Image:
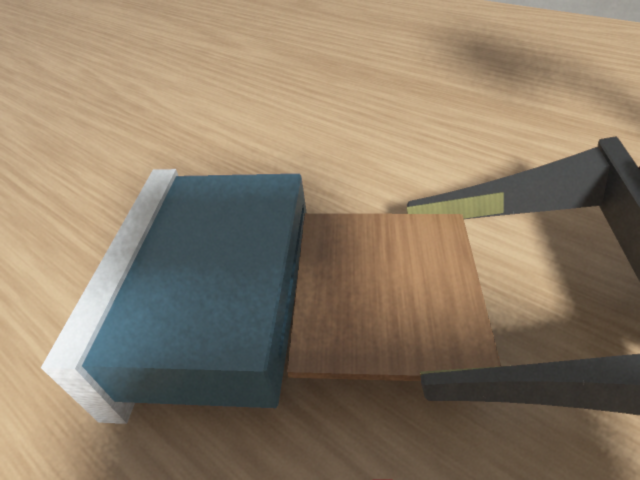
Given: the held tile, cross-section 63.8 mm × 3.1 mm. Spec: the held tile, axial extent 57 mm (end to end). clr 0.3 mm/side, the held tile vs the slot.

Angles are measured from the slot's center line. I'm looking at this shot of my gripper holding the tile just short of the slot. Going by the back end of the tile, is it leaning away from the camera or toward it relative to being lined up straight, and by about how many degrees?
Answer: Away from the camera, 3.3°
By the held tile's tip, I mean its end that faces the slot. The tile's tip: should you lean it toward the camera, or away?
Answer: away
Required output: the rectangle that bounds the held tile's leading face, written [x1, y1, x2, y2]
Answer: [286, 213, 305, 377]
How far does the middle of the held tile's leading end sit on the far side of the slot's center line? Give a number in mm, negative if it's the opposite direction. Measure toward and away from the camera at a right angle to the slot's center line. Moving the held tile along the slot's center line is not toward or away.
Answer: -4.3
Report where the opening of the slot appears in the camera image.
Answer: [293, 270]
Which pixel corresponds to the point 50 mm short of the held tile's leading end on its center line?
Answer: [456, 285]
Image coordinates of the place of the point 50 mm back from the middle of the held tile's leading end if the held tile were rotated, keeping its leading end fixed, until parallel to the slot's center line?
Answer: [457, 284]
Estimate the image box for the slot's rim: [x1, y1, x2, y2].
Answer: [278, 202, 304, 360]
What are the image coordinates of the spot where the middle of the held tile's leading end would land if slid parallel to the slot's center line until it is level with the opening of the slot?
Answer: [290, 283]
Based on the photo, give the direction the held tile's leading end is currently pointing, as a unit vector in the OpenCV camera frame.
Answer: [-1.00, -0.01, 0.06]
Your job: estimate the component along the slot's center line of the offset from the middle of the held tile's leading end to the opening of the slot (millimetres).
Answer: 2.1 mm
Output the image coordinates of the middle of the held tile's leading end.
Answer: [297, 283]
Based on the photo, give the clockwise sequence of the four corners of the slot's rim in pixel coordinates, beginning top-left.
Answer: [303, 202], [304, 210], [280, 360], [278, 354]
